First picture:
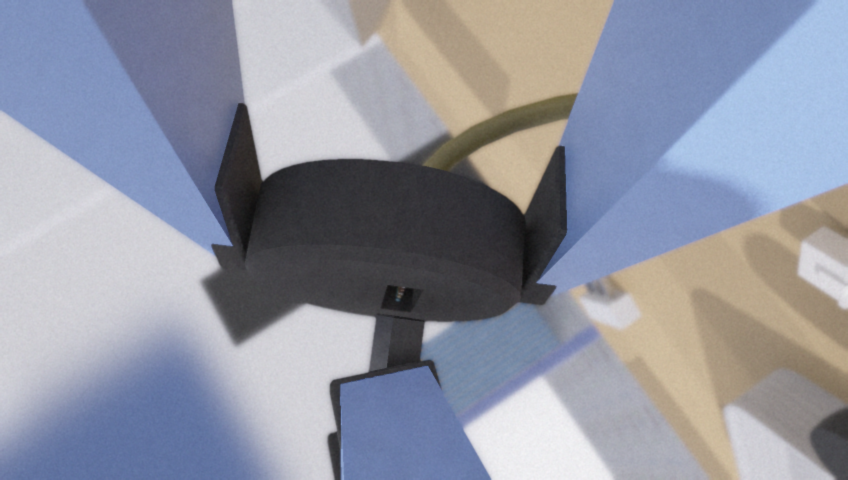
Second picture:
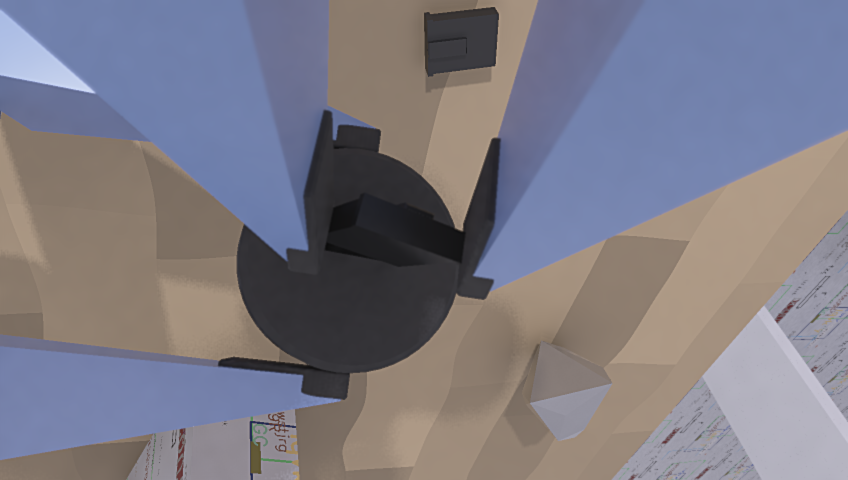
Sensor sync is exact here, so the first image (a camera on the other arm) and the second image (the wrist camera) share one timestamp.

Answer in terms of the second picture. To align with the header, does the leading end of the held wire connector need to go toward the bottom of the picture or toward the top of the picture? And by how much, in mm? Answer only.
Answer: Down, 0.3 mm
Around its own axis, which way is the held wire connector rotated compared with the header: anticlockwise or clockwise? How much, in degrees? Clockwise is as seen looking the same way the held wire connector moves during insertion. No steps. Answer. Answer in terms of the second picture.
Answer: Clockwise, 7°
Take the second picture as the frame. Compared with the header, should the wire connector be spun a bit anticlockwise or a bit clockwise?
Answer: anticlockwise
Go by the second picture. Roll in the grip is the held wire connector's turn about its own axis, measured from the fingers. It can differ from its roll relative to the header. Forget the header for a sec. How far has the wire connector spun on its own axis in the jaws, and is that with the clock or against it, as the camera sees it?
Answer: 7 degrees with the clock
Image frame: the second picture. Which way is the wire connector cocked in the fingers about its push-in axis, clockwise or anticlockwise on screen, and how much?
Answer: clockwise, 7°
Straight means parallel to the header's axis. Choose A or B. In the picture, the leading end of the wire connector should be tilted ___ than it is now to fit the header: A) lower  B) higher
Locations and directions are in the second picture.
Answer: A
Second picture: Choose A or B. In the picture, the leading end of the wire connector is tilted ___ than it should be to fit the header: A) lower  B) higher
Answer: B
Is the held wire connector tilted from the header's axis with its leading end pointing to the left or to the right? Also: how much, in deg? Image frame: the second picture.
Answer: Left, 11°
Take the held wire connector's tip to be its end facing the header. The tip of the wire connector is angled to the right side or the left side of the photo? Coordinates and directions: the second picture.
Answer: It is angled to the left side.
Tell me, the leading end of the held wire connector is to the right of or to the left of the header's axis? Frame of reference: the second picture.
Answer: Left
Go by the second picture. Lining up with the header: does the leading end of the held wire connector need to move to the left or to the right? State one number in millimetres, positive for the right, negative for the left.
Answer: 1.9
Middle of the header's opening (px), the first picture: (400, 299)
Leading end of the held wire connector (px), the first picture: (398, 316)
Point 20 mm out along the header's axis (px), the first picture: (386, 410)
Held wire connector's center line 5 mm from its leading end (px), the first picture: (395, 344)
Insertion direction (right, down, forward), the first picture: [0.11, -0.95, 0.30]
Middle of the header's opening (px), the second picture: (364, 243)
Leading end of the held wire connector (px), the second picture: (359, 240)
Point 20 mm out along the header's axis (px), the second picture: (386, 232)
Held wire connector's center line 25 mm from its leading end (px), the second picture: (412, 230)
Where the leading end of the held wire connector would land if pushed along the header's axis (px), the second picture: (355, 242)
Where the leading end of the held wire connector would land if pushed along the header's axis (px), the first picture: (401, 297)
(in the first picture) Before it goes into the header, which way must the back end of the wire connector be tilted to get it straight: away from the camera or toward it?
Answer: The back end must be tilted 11° toward the camera.
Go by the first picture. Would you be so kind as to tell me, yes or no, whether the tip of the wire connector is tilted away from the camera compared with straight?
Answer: No
